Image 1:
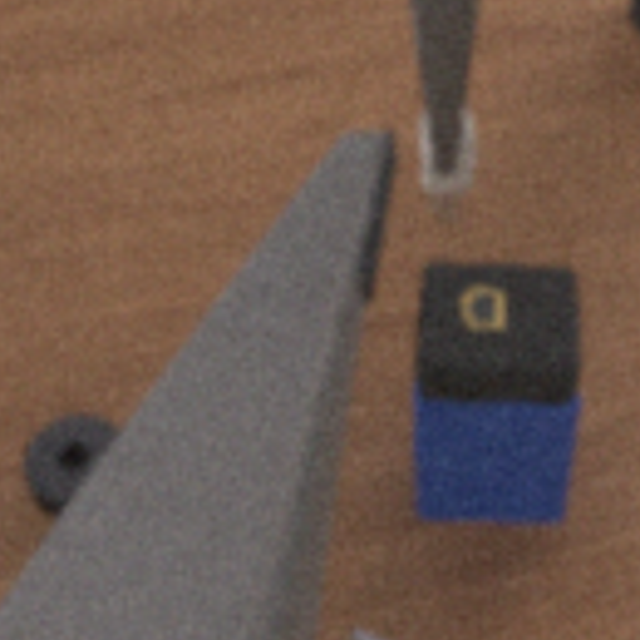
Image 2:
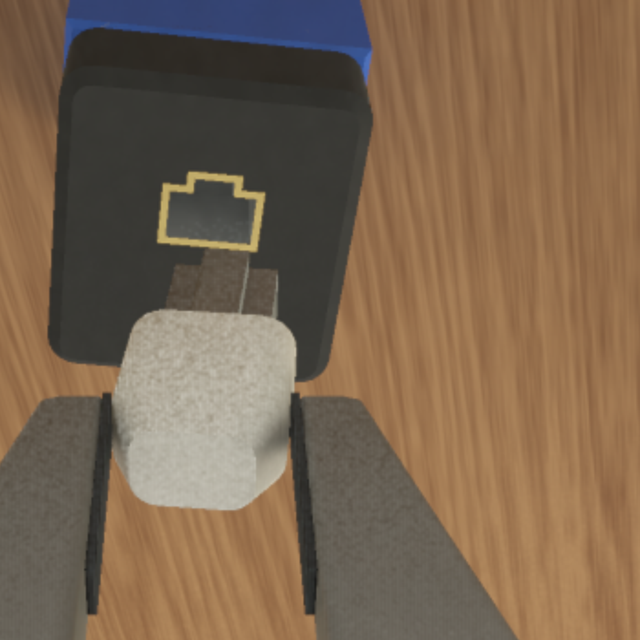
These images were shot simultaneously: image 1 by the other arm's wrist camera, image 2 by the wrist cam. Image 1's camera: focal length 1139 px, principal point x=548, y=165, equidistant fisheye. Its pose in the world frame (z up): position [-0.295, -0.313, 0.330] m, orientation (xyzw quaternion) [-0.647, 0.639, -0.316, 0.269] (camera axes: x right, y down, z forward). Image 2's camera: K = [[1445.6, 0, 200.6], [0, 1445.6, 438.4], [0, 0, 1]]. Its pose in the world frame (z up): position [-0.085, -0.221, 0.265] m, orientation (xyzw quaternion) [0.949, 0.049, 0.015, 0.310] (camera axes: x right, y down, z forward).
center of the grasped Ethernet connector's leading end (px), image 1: x=447, y=206
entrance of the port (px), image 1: x=485, y=309
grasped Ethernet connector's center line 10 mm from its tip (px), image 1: x=447, y=181
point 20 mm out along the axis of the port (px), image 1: x=487, y=261
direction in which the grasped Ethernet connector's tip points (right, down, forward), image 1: [-0.07, 0.68, 0.73]
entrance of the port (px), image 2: x=210, y=217
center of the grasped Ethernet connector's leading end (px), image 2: x=226, y=291
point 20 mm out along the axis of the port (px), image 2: x=211, y=289
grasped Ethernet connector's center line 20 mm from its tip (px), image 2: x=208, y=387
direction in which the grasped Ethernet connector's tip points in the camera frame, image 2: [0.11, -0.58, 0.81]
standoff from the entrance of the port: 40 mm
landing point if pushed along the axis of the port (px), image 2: x=223, y=144
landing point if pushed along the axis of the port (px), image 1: x=447, y=306
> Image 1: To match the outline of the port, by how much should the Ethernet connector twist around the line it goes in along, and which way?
Clockwise, 6°.
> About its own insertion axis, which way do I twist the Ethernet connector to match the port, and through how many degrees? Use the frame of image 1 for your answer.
Clockwise, through 6 degrees.
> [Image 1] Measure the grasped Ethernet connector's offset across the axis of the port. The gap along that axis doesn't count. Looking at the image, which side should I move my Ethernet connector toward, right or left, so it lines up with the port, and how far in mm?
Right, 11 mm
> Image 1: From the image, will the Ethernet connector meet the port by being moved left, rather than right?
No
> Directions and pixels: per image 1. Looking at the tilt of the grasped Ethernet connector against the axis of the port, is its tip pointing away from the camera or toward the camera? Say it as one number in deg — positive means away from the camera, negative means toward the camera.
+6
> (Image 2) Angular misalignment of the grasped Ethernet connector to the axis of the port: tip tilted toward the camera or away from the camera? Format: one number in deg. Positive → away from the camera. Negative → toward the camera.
+1
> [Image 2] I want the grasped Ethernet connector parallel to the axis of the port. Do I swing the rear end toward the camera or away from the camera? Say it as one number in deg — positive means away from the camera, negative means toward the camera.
+1
